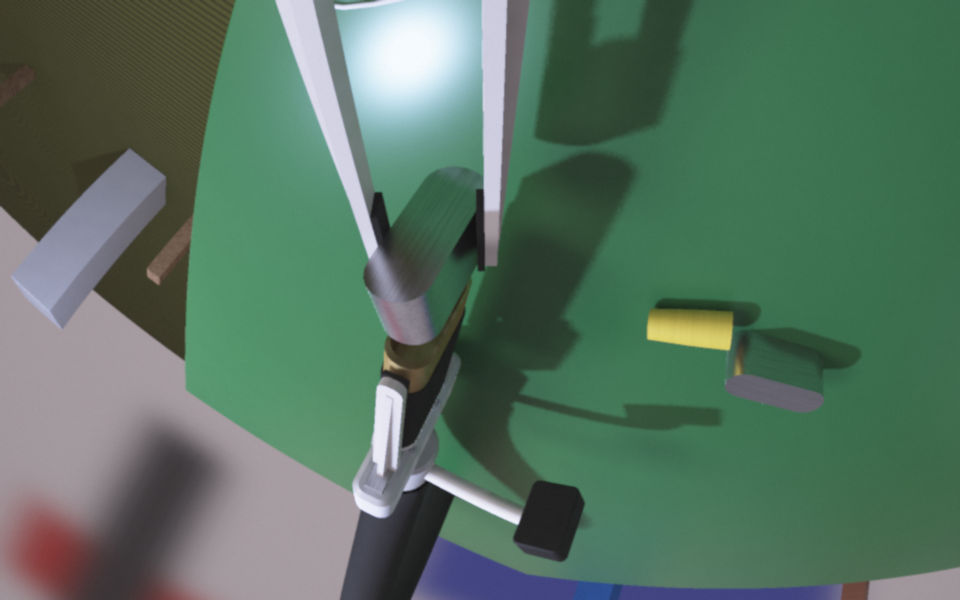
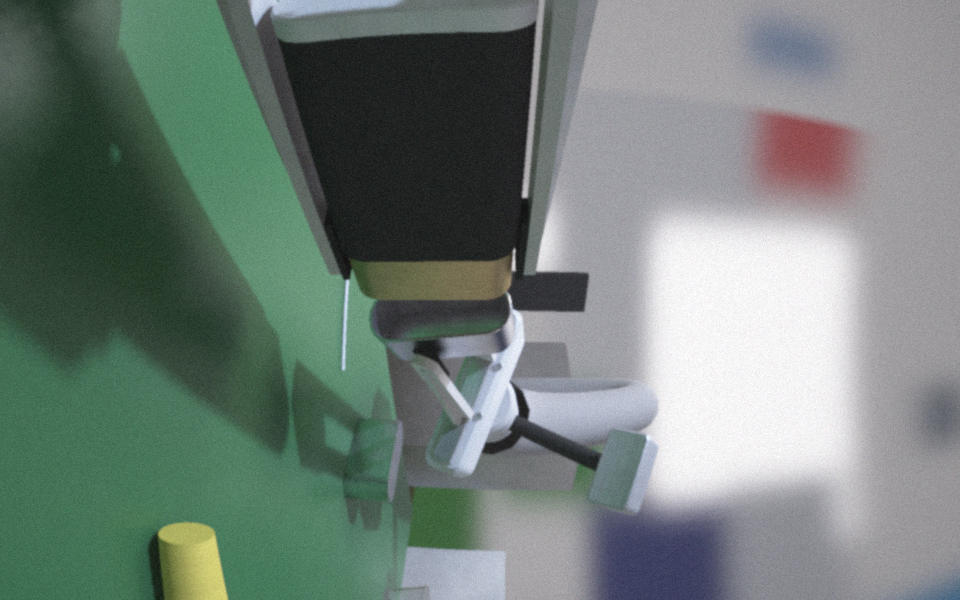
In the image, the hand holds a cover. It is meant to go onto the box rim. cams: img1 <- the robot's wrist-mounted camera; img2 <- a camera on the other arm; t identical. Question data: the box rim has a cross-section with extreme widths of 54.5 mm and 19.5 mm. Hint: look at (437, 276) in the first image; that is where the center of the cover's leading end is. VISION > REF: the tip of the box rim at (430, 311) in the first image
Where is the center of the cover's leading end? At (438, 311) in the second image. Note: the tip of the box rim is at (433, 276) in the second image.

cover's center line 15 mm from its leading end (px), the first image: (432, 251)
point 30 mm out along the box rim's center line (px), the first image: (439, 264)
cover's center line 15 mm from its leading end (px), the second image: (445, 324)
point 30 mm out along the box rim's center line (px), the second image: (439, 320)
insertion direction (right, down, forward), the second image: [0.00, -0.55, -0.84]
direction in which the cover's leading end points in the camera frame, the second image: [-0.13, -0.37, -0.92]
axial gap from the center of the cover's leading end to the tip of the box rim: 23.2 mm
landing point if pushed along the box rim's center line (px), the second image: (433, 276)
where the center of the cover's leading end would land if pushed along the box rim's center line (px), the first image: (430, 311)

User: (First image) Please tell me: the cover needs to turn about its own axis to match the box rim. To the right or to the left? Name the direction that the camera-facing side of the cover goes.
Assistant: right

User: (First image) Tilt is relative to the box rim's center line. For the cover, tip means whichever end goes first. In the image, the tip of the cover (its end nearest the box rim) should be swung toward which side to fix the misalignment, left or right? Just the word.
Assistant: left

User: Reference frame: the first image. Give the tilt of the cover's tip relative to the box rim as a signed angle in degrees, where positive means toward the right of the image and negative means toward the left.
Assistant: +13°

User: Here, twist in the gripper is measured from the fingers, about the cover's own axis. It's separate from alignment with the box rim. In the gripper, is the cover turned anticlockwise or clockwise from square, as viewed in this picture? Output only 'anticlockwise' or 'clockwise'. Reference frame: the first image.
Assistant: clockwise

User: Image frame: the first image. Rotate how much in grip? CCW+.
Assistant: +25°

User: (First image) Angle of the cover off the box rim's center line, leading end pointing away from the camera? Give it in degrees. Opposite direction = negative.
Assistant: 4
